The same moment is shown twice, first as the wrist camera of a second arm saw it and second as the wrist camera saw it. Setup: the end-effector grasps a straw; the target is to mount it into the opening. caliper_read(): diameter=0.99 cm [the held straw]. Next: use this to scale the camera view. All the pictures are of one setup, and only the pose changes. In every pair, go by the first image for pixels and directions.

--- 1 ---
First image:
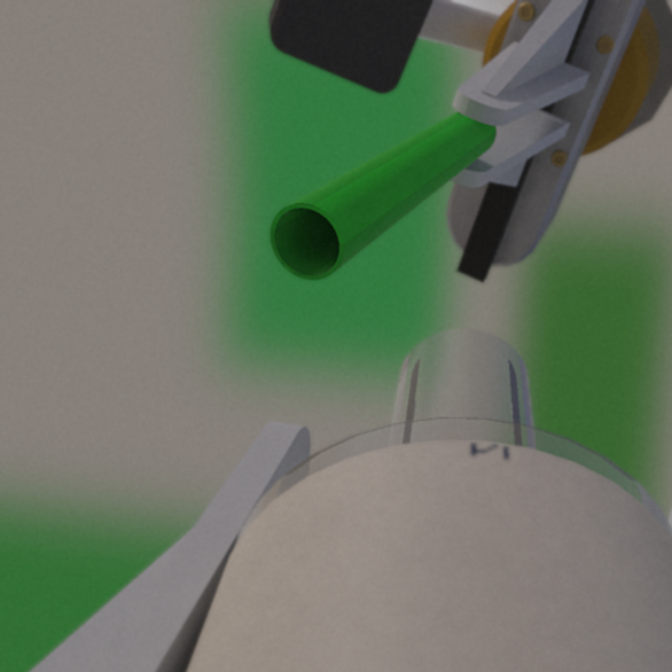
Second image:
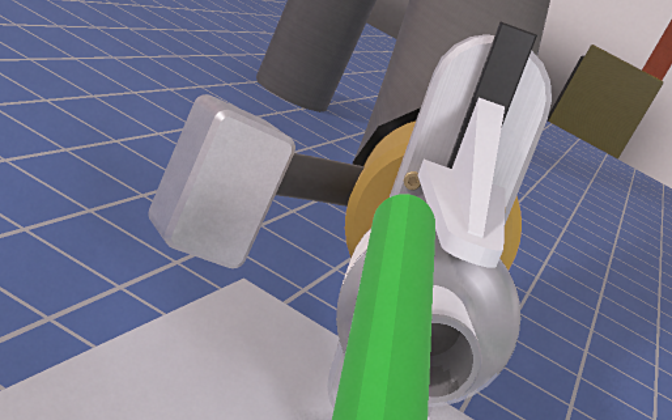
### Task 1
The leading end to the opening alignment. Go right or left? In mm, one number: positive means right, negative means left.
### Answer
22
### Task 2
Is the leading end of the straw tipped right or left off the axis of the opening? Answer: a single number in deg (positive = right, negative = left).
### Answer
-15
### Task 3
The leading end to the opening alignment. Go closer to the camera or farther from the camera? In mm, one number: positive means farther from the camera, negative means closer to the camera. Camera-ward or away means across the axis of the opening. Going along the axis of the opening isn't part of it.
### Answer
10

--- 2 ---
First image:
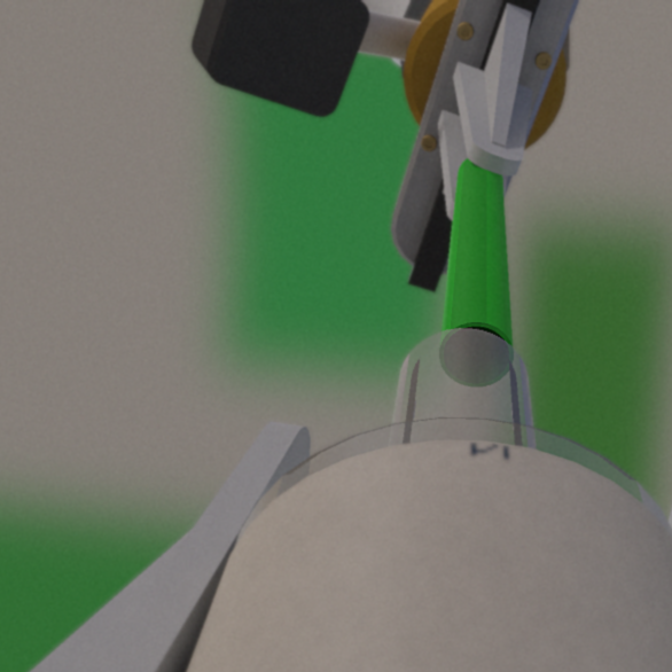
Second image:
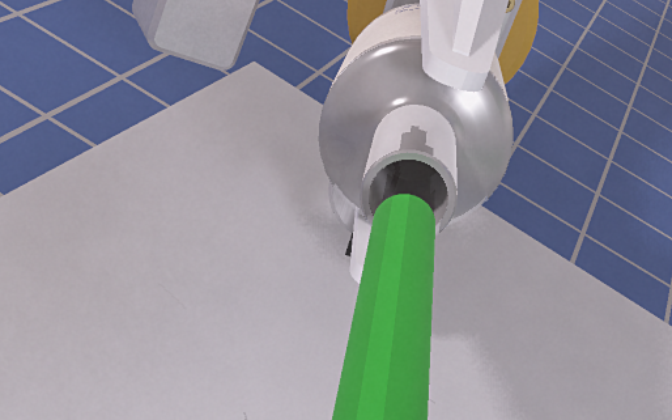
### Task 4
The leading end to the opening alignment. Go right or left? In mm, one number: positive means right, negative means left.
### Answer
-2
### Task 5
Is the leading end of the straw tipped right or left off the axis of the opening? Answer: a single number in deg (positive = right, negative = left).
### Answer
-1
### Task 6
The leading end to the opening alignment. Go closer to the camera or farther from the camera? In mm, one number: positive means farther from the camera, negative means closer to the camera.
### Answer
0

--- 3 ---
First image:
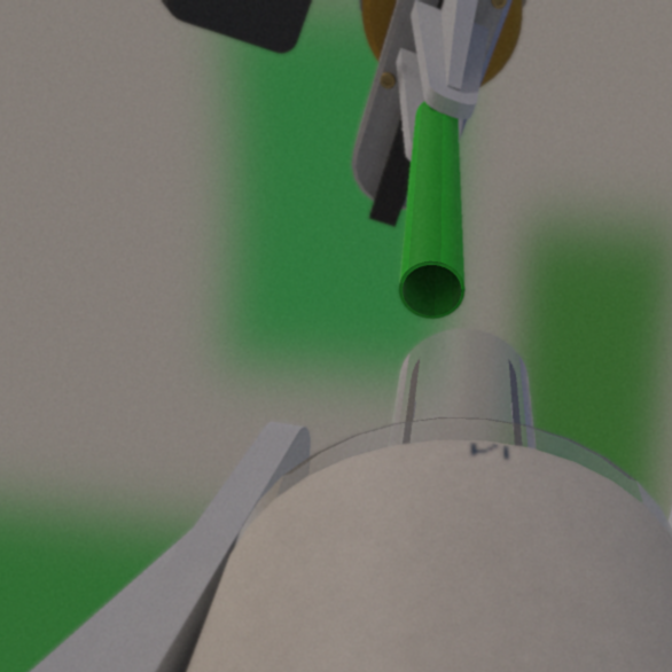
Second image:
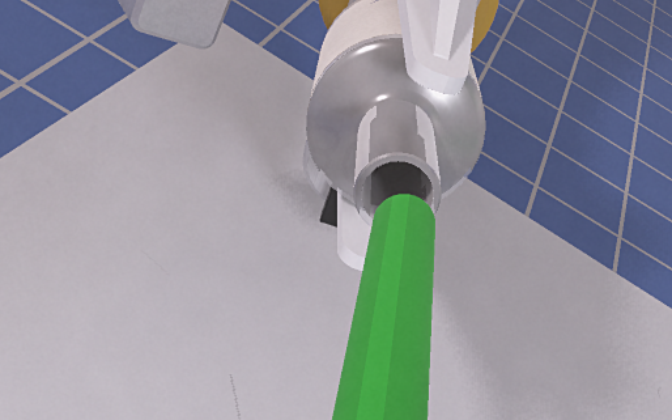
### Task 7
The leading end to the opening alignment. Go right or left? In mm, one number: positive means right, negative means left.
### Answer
5
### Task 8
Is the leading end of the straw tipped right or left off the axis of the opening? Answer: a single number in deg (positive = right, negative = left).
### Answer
2
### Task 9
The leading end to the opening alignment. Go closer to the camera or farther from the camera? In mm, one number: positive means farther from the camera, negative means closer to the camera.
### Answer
1
